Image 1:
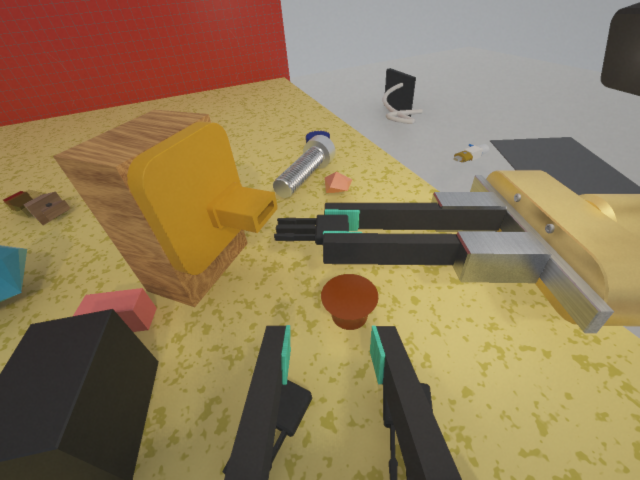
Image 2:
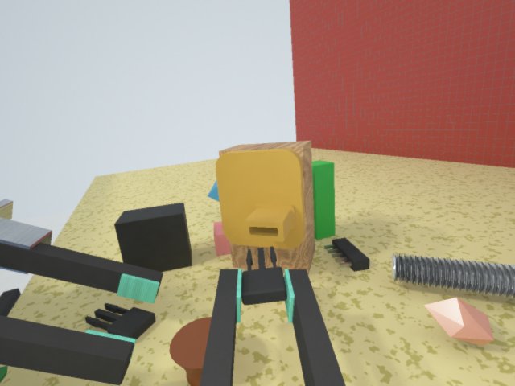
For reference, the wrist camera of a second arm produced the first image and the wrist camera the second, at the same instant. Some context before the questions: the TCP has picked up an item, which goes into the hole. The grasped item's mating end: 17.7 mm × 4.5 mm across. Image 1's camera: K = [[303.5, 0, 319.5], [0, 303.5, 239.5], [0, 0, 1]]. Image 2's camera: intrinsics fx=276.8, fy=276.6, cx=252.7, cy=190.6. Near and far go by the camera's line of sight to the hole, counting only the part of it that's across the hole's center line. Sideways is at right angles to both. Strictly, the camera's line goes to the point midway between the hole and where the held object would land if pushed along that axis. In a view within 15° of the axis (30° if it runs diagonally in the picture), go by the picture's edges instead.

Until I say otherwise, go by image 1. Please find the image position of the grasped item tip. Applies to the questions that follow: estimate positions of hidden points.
(276, 229)
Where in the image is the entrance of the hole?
(266, 212)
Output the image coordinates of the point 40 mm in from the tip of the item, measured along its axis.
(342, 229)
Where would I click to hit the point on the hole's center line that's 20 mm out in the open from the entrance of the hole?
(296, 218)
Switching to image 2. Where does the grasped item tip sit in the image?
(260, 250)
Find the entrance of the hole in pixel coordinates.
(263, 231)
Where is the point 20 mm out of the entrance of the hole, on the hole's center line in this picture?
(252, 245)
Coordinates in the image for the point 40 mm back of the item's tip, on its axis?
(264, 292)
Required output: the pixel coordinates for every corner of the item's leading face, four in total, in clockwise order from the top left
(247, 249), (273, 246), (273, 252), (248, 255)
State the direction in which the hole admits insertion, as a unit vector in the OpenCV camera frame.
[0.33, -0.27, 0.90]
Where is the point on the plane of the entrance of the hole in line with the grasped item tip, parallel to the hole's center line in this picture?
(263, 247)
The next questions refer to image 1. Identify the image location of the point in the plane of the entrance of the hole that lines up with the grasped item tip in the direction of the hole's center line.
(268, 227)
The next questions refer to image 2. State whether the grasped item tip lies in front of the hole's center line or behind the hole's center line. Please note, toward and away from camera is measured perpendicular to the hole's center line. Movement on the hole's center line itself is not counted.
Behind
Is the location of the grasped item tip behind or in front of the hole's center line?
Behind
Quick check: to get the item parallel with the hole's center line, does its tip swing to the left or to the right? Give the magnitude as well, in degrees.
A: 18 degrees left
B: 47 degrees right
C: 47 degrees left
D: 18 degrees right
D
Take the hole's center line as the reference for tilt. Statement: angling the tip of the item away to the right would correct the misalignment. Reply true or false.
true
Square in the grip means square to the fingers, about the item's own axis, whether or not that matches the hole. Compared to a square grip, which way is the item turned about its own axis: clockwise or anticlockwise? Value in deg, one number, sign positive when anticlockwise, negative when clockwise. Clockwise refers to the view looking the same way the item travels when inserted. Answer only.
9
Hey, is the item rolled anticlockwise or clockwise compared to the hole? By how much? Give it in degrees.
Anticlockwise, 2 degrees
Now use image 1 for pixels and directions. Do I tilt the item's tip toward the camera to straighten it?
No.
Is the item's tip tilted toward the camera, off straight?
Yes.
